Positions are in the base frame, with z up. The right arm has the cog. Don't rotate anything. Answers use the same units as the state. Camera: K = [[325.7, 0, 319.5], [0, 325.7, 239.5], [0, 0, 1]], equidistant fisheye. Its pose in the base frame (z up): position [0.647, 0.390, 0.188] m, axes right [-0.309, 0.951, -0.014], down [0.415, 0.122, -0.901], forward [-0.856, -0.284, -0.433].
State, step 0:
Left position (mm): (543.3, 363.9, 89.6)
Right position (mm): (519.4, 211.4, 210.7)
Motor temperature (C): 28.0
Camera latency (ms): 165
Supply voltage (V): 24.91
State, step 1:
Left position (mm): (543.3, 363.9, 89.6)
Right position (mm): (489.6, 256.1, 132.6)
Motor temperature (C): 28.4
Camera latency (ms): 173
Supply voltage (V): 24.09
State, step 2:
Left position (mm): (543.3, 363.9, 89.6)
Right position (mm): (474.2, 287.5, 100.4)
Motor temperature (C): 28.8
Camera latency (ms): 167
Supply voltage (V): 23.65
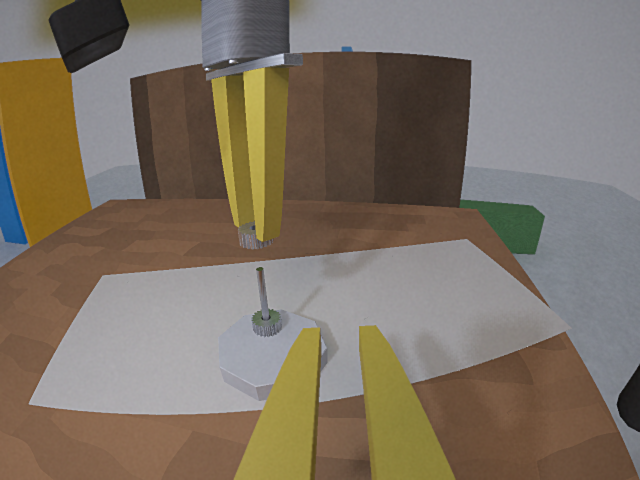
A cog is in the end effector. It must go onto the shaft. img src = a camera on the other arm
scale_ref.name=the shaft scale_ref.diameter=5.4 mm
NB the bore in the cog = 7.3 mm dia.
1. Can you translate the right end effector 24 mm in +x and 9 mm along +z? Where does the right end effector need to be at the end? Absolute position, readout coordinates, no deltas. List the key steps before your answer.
Now at (474.2, 287.5, 100.4)
Move by (24.0, 0.0, 9.0)
x: 474.2 + 24.0 = 498.2
y: 287.5 + 0.0 = 287.5
z: 100.4 + 9.0 = 109.4
=> (498.2, 287.5, 109.4)
